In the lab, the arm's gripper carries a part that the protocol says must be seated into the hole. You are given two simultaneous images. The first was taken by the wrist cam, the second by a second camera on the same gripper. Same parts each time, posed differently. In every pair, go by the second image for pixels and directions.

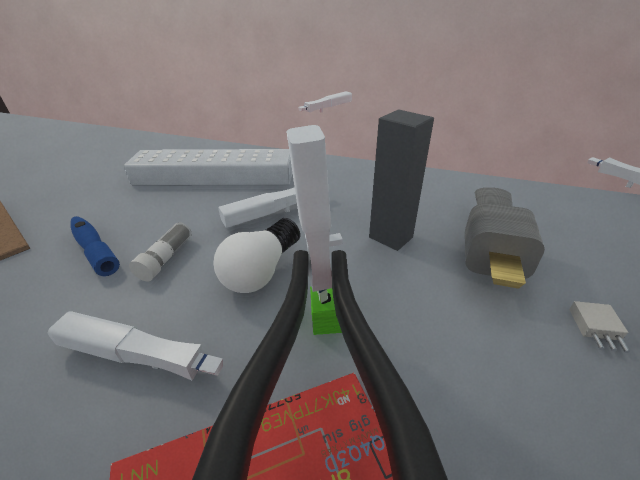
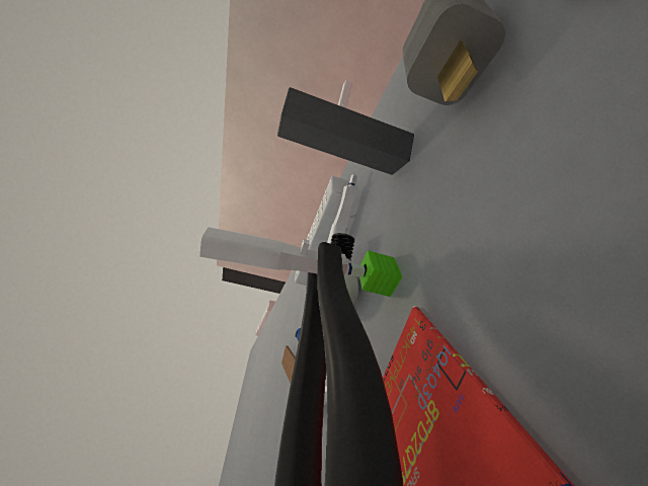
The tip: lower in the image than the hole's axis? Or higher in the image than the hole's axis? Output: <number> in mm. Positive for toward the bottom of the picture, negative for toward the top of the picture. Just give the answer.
+0.8
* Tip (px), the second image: (363, 270)
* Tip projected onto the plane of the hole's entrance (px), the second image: (363, 271)
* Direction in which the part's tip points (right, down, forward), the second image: [0.96, 0.19, 0.20]

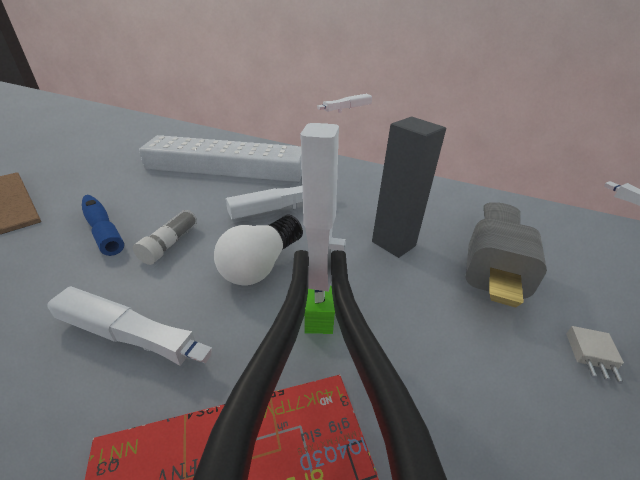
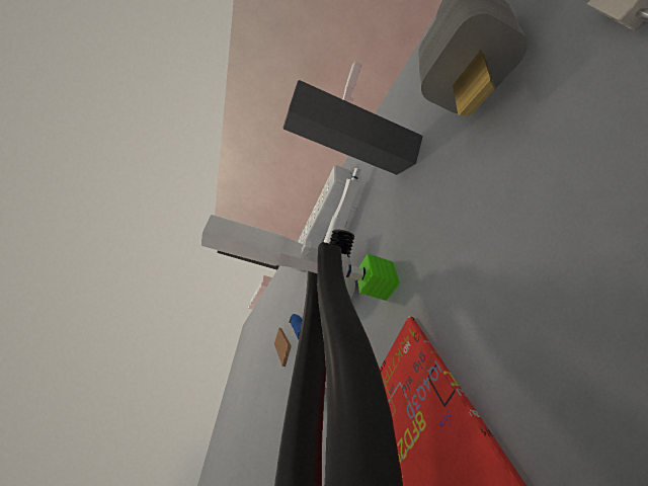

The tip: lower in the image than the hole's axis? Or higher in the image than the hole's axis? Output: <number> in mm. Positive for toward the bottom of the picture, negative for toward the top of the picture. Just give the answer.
+0.7
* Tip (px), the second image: (362, 273)
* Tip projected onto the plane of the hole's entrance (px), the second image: (363, 274)
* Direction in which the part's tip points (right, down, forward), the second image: [0.94, 0.28, 0.21]

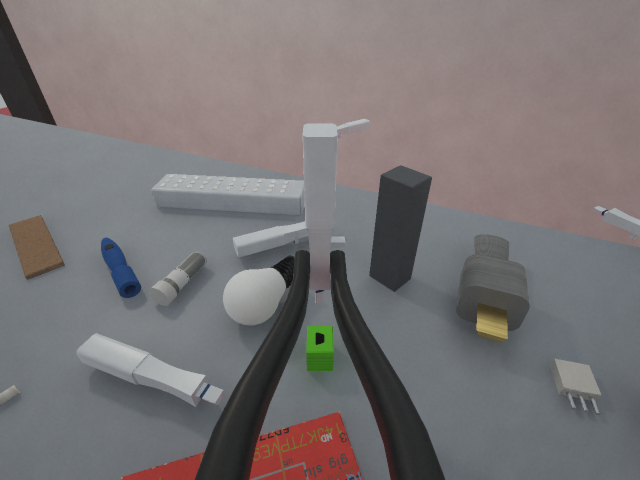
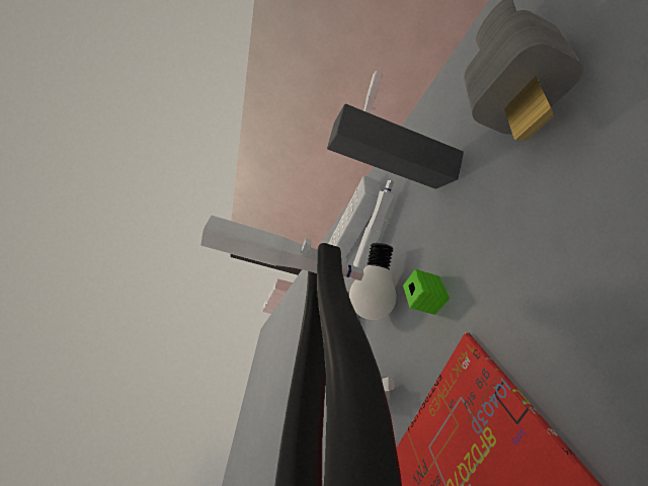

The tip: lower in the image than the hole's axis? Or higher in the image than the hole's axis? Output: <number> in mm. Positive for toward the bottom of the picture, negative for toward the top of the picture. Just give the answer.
0.0
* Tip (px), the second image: (361, 273)
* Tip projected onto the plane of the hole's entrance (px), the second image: (412, 288)
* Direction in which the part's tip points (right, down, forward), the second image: [0.94, 0.28, 0.21]
